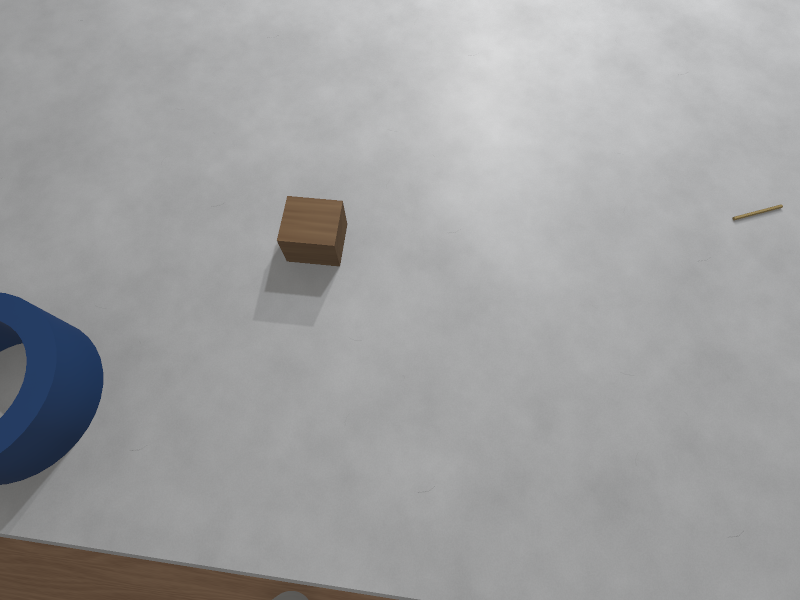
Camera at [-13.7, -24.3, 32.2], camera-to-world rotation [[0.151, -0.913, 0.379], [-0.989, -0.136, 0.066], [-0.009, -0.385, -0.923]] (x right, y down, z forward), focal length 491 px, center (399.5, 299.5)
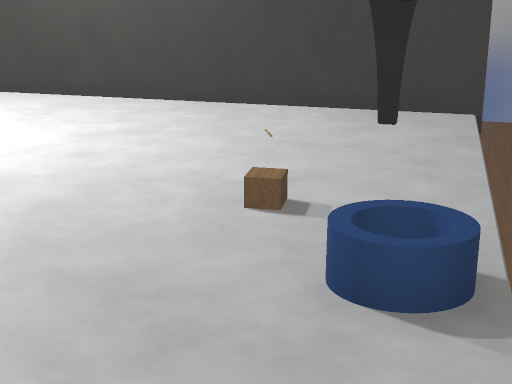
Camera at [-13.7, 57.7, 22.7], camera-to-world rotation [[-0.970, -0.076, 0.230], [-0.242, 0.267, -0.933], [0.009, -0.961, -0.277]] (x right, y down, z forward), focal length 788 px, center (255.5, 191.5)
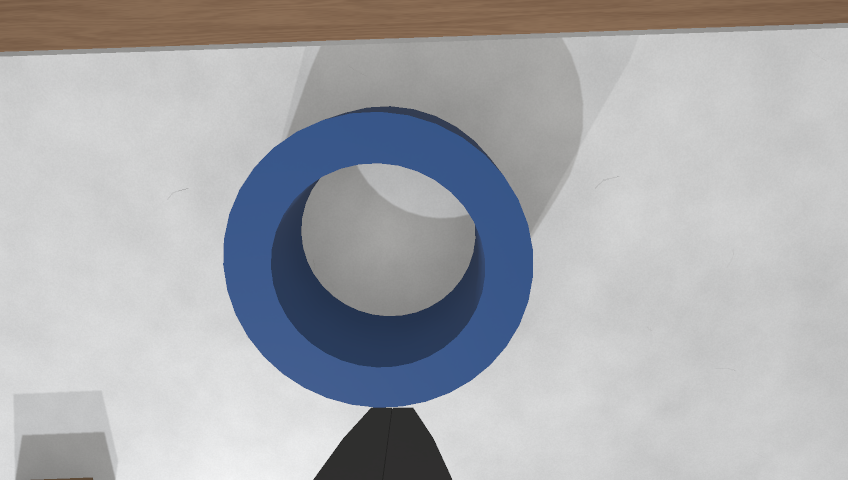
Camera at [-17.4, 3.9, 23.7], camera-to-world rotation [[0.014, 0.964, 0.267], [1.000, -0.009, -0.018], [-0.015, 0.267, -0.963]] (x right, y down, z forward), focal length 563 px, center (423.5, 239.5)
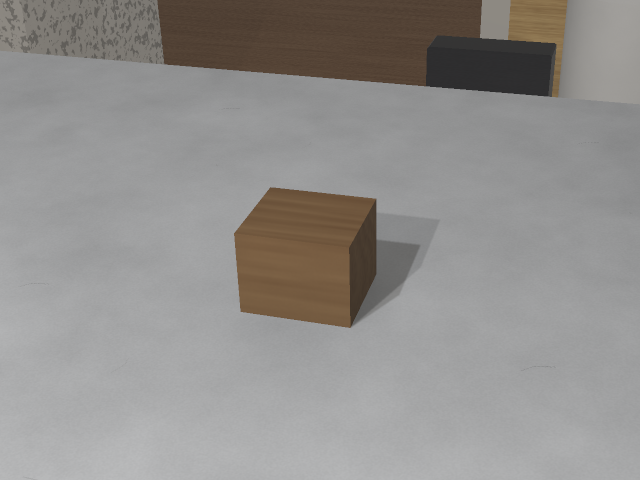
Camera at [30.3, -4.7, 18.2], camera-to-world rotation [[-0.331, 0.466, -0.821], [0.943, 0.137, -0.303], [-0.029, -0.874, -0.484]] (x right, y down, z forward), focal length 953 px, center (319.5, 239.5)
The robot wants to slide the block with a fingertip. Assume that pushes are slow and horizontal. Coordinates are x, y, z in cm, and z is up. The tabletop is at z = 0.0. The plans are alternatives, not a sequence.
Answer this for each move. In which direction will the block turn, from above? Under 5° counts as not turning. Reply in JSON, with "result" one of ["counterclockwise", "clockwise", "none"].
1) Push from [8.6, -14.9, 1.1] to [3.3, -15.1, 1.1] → {"result": "none"}
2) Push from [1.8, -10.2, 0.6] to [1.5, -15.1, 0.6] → {"result": "counterclockwise"}
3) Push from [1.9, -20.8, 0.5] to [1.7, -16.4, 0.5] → {"result": "clockwise"}
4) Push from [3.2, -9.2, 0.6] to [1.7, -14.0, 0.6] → {"result": "counterclockwise"}
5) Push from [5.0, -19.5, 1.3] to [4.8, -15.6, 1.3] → {"result": "counterclockwise"}
